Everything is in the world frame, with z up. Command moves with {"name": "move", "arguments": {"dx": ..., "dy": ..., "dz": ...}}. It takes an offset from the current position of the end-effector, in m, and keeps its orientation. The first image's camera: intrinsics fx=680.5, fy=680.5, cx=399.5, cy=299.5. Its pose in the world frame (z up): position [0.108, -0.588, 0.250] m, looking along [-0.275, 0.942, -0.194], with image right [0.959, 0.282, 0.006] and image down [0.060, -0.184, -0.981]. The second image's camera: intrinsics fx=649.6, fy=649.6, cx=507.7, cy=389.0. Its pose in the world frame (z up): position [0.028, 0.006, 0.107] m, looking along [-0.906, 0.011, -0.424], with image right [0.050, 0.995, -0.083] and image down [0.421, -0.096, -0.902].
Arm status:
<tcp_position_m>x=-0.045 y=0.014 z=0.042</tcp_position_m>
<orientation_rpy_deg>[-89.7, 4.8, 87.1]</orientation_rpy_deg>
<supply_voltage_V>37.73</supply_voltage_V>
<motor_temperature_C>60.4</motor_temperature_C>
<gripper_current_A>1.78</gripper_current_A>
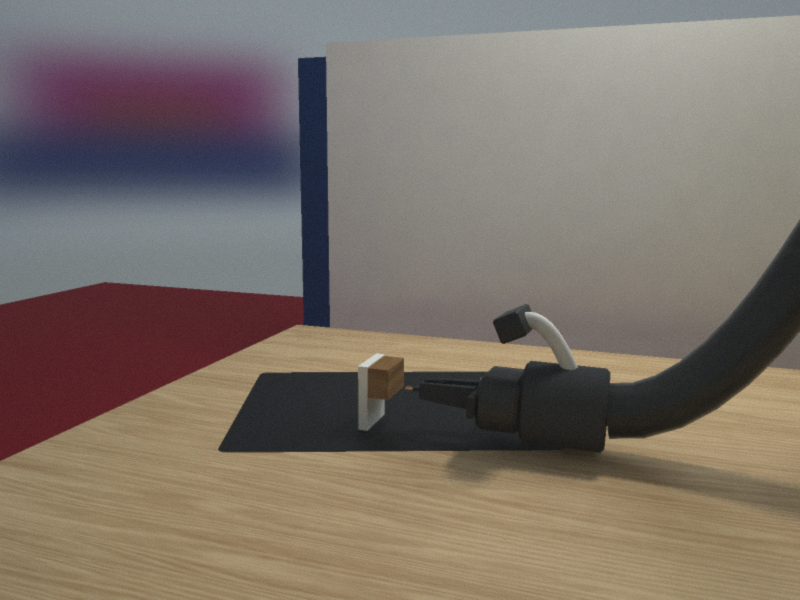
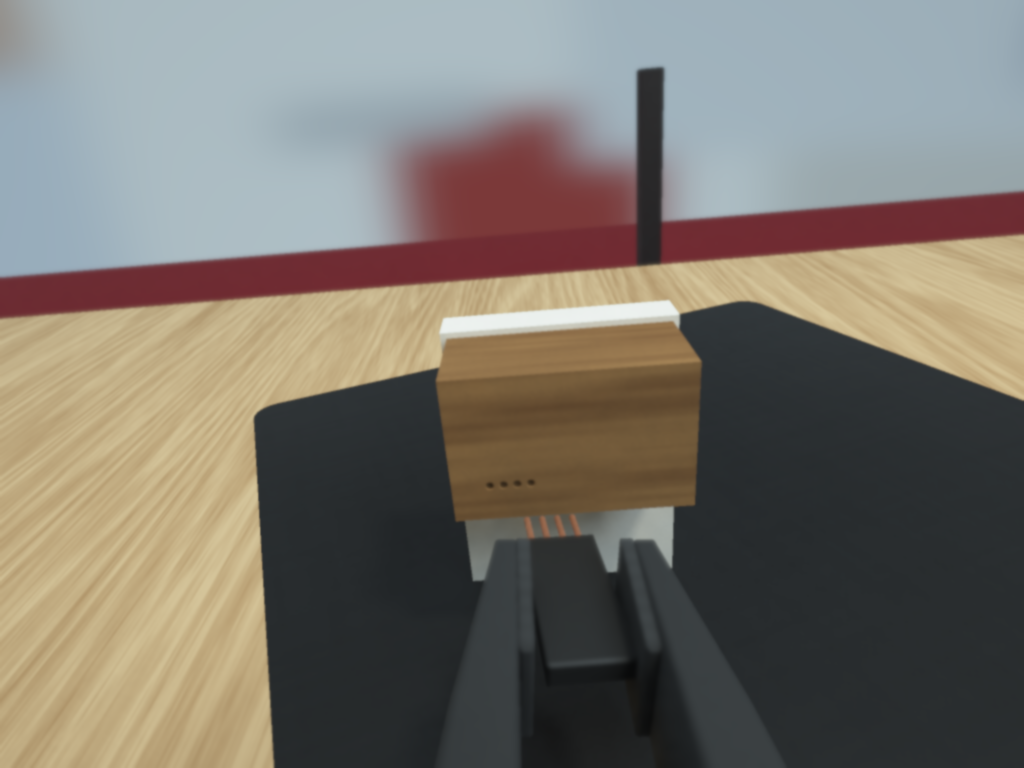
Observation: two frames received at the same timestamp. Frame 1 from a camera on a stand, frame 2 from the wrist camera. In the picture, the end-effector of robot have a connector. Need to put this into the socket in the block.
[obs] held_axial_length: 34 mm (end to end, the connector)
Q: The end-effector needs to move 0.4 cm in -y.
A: {"name": "move", "arguments": {"dx": 0.000, "dy": -0.004, "dz": 0.000}}
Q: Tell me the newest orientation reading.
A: [-89.7, 4.8, 87.1]
